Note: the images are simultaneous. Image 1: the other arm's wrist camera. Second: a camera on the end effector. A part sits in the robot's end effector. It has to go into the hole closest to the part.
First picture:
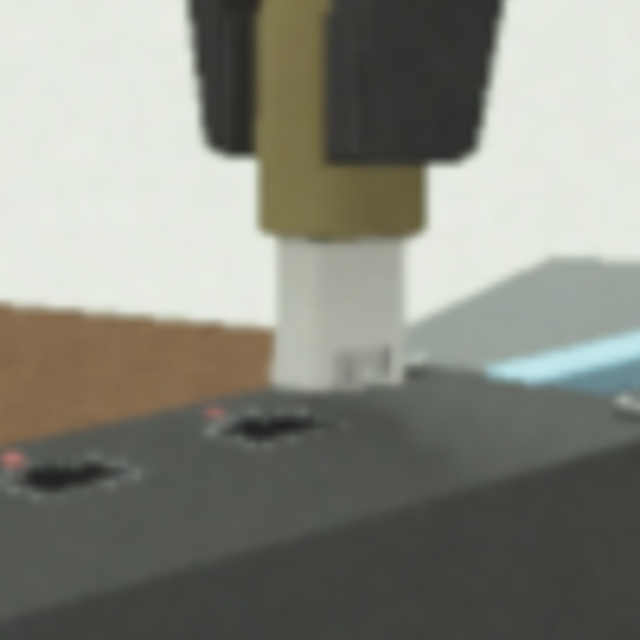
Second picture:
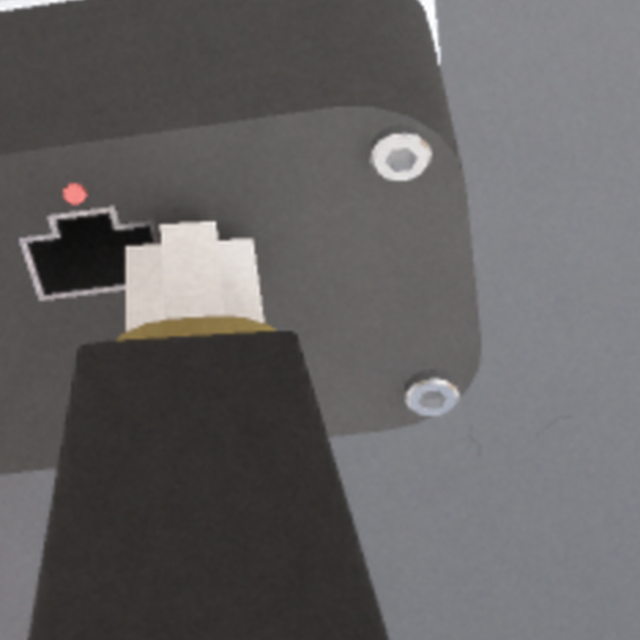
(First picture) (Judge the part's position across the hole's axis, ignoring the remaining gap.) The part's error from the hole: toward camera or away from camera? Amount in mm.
Away from camera, 6.8 mm.

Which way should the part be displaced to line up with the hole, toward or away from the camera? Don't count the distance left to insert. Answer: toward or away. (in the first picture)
toward

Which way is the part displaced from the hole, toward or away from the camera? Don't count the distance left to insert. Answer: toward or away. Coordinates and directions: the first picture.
away

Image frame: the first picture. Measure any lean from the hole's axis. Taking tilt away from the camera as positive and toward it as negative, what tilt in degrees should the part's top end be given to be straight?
-5.0°

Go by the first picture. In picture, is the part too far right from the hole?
Yes

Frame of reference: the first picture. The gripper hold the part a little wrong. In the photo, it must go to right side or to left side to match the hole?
Left side
